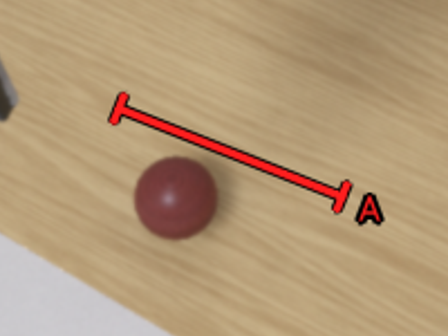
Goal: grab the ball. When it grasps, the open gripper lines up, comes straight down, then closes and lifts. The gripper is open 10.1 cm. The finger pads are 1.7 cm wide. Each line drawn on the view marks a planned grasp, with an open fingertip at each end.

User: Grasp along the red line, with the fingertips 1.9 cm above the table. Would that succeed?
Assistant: No.
